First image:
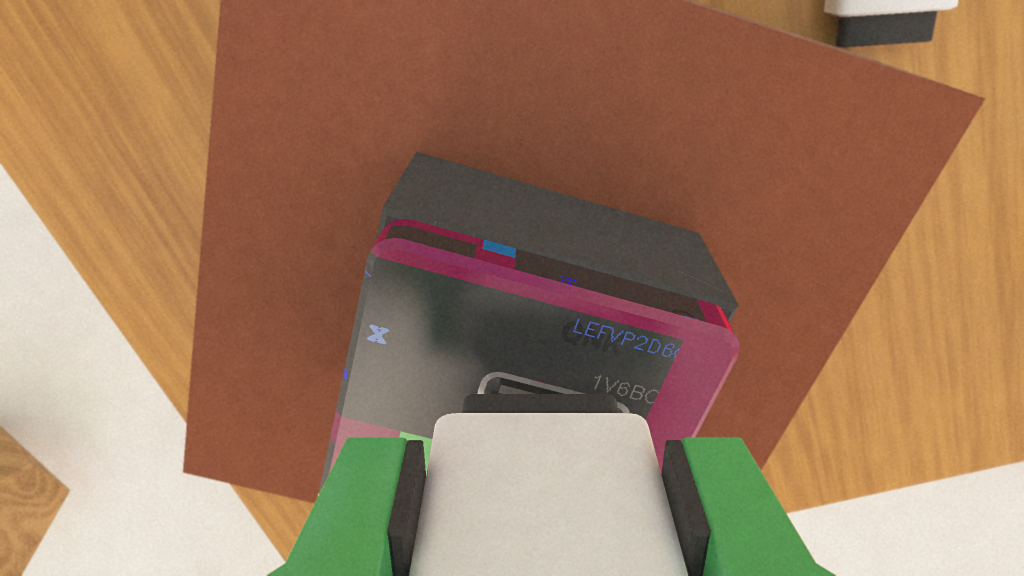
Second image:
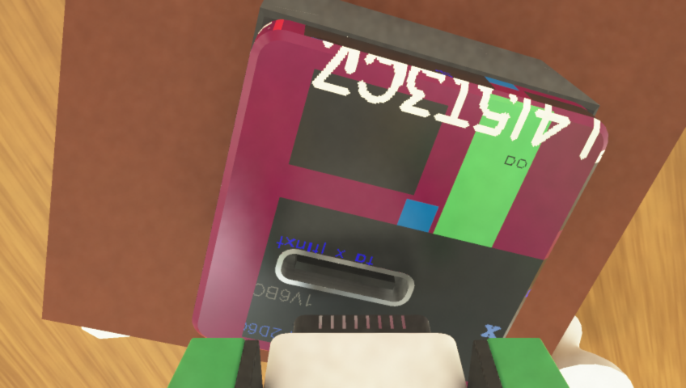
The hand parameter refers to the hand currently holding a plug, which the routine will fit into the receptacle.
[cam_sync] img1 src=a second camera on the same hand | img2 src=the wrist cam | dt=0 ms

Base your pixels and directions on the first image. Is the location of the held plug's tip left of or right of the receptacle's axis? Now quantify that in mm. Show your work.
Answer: Leading end at (539, 407), receptacle at (554, 405)
Gap along the axis ≈ 7.3 mm
Pushed straight in, it lands at (539, 379)
Its miss has a component of 14.4 px left
Scale that way ≈ 6.01 px/mm
Offset = 14.4 / 6.01 = 2.4 mm
Final answer: Left, 2.4 mm

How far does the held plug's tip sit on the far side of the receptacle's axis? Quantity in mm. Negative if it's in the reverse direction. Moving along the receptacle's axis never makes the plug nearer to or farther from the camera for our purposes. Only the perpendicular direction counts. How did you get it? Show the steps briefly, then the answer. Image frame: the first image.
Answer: The first image: leading end at (539, 407), receptacle at (554, 405)
The second image: leading end at (361, 326), receptacle at (345, 278)
Let g be the gap along the axis, d the offset away from the first image's camera, and s the offset to the right in the first image
s ≈ -2.4 mm
In the first image it looks 0.2 mm out along the axis: 0.61 g + 0.79 d + 0.01 s = 0.2
In the second image it looks 8.6 mm out along the axis: 0.58 g - 0.81 d - 0.02 s = 8.6
Solving: g = 7.3 mm, d = -5.3 mm
Final answer: -5.3

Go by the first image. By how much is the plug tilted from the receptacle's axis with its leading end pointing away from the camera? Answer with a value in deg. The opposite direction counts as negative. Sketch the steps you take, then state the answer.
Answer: Leading end at (539, 407)
20 mm back along its center line: (543, 505)
If it were straight, that would be at (538, 505)
The difference has a component of 1.0 px away from the camera
At about 5.79 px/mm, that's 1.0 / 5.79 = 0.2 mm
Its tail end leans asin(0.2 / 20) = 1° that way, so its leading end points toward the camera
Final answer: -1

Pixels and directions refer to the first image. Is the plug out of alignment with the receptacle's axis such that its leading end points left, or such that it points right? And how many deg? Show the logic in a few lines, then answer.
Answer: Leading end at (539, 407)
20 mm back along its center line: (543, 505)
If it were straight, that would be at (538, 505)
The difference has a component of 4.9 px right
At about 7.82 px/mm, that's 4.9 / 7.82 = 0.6 mm
Its tail end leans asin(0.6 / 20) = 2° that way, so its leading end points left
Final answer: Left, 2 deg

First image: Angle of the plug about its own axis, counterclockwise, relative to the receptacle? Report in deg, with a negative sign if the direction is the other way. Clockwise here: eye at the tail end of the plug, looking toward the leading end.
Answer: 16

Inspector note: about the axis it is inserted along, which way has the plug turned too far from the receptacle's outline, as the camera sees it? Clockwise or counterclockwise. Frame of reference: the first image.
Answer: counterclockwise

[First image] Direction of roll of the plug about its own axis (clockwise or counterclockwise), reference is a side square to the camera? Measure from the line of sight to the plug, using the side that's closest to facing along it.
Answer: Clockwise
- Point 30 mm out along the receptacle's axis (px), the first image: (558, 551)
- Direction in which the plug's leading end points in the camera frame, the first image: [0.00, -0.45, 0.89]
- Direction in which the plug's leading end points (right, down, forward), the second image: [0.00, -0.45, 0.89]
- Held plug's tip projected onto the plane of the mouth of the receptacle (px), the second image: (359, 300)
